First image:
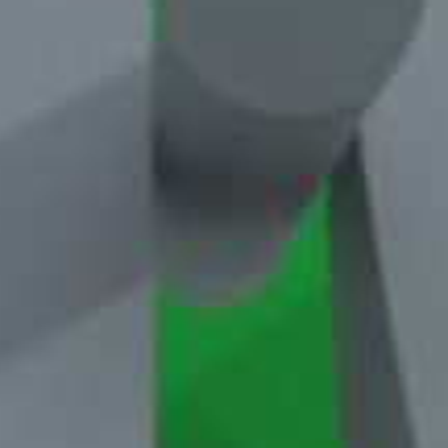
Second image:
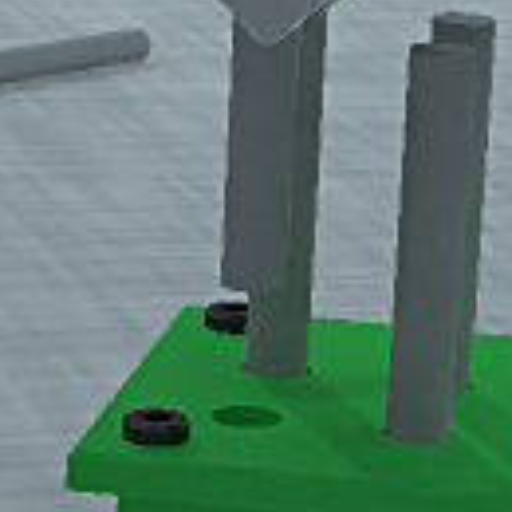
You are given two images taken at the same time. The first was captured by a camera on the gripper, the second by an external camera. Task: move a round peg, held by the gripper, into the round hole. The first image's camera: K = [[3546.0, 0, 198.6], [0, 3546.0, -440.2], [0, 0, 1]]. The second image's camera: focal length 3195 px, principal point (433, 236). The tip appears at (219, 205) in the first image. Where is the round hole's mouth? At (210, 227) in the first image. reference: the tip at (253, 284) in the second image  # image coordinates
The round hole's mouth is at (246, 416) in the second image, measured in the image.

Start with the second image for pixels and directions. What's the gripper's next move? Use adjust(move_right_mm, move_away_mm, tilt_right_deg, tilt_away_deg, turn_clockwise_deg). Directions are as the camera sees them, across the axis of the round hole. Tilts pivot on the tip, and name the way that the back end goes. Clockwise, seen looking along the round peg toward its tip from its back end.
adjust(0.0, -0.1, 0, 0, 0)
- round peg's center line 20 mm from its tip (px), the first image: (237, 149)
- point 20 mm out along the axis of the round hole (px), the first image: (225, 181)
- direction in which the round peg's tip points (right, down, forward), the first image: [-0.02, 0.25, 0.97]
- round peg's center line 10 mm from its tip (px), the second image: (260, 156)
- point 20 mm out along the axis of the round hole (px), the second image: (259, 163)
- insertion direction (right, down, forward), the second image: [-0.06, 0.97, 0.24]
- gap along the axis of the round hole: 10.5 mm
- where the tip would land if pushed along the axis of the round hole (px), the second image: (246, 416)
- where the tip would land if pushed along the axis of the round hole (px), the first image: (211, 227)
